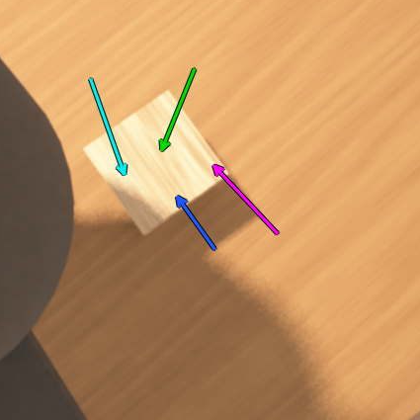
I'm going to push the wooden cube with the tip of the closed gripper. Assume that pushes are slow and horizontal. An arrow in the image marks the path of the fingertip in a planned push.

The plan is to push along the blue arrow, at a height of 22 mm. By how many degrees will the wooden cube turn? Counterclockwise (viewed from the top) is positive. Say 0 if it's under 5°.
0
